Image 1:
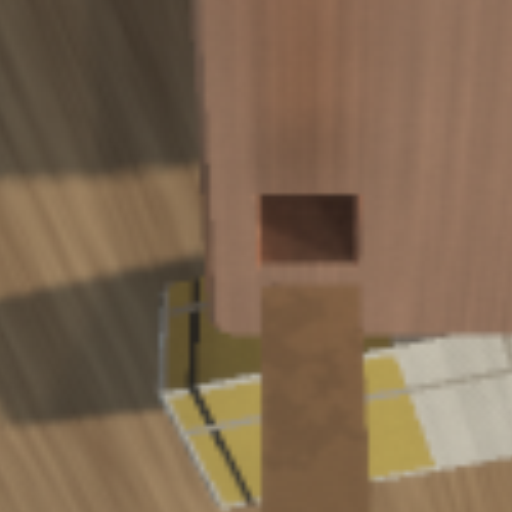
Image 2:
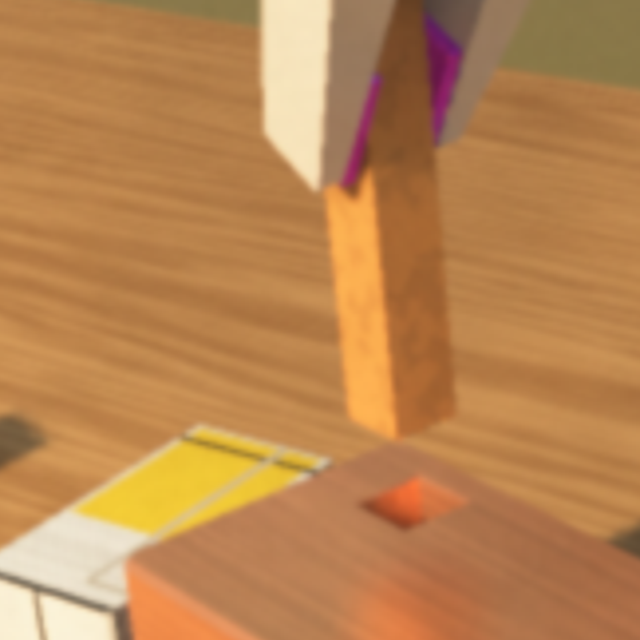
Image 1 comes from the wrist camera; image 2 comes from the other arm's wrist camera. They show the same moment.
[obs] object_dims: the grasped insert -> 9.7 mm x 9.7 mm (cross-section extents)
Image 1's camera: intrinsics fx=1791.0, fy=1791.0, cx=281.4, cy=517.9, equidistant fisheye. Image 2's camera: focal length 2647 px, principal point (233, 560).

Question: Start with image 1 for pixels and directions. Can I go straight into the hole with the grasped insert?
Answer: Yes. It's lined up and straight, so push it straight in.
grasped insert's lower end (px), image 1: (309, 316)
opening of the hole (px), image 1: (308, 232)
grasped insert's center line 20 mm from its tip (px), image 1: (313, 474)
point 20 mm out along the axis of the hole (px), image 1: (311, 375)
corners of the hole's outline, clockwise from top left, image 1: (258, 196), (358, 196), (355, 266), (259, 267)
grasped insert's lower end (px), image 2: (403, 417)
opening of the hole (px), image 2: (411, 502)
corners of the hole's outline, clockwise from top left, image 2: (356, 503), (418, 476), (467, 501), (405, 529)
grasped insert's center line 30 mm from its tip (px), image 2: (382, 195)
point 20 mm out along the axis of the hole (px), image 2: (399, 360)
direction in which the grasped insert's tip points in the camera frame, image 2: [0.12, 0.87, 0.48]
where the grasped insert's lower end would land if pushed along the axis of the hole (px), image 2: (410, 501)
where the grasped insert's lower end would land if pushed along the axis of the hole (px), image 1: (308, 233)
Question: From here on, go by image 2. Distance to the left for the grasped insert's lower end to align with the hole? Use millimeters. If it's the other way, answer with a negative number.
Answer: -0.1
